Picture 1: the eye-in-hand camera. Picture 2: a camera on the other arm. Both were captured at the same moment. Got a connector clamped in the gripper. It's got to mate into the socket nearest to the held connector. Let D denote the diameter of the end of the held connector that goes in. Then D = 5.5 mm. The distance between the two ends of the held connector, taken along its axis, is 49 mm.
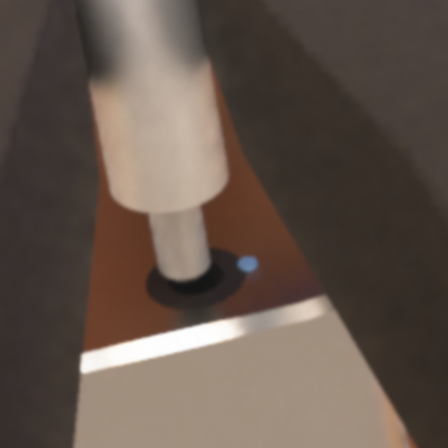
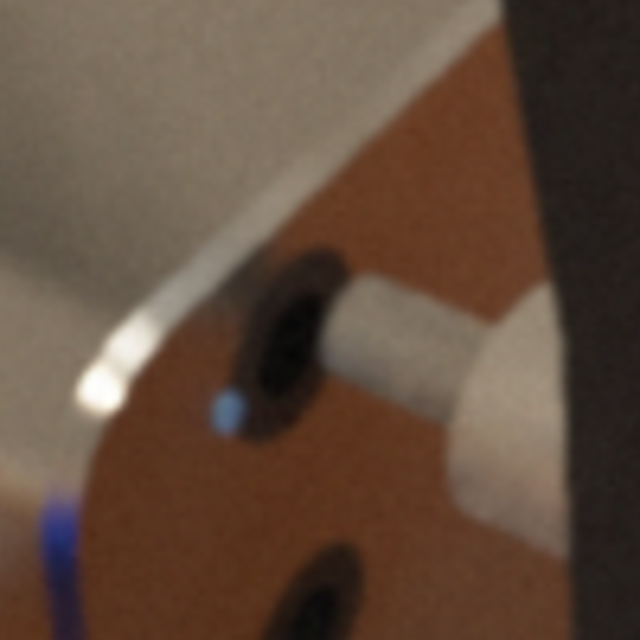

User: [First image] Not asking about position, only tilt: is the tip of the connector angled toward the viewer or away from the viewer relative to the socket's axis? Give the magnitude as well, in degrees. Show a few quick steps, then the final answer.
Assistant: If it were straight, the connector would be seen about 57° from end-on
It's seen about 56° from end-on
Its rear end leans 57 - 56 = 1° toward the viewer, so its tip points away from the viewer
=> away, 1 degree

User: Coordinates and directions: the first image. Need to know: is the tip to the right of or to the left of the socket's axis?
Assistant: left

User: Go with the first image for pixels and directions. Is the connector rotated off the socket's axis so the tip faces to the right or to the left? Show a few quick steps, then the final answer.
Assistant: Tip at (185, 270)
30 mm back along its center line: (138, 13)
If it were straight, that would be at (125, 13)
The difference has a component of 12.2 px to the right
At about 9.87 px/mm, that's 12.2 / 9.87 = 1.2 mm
Its rear end leans asin(1.2 / 30) = 2° that way, so its tip points to the left
=> left

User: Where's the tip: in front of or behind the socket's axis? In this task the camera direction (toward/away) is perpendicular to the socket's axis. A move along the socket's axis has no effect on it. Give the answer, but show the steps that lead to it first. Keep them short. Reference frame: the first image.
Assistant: The first image: tip at (185, 270), socket at (195, 277)
The second image: tip at (342, 320), socket at (290, 345)
Let g be the gap along the axis, d the offset away from the first image's camera, and s the offset to the right in the first image
s ≈ -0.9 mm
In the first image it looks 0.9 mm out along the axis: 0.83 g + 0.55 d = 0.9
In the second image it looks -2.3 mm across the axis (down is positive): 0.7 d + 0.72 s = -2.3
Solving: g = 2.6 mm, d = -2.4 mm
=> in front

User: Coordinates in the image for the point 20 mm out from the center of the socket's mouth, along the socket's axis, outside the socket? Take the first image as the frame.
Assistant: (157, 113)

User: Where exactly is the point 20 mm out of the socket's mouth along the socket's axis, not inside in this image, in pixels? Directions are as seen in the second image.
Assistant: (622, 487)

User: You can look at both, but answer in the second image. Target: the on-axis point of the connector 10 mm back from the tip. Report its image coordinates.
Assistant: (503, 391)

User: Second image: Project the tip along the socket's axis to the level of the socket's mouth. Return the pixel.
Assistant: (299, 301)

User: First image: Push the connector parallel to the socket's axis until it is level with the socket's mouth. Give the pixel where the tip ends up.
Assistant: (190, 291)

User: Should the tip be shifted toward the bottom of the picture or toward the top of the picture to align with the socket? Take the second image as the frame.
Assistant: down

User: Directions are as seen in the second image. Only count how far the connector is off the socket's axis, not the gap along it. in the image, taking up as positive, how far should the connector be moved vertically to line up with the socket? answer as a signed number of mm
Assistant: -2.3 mm
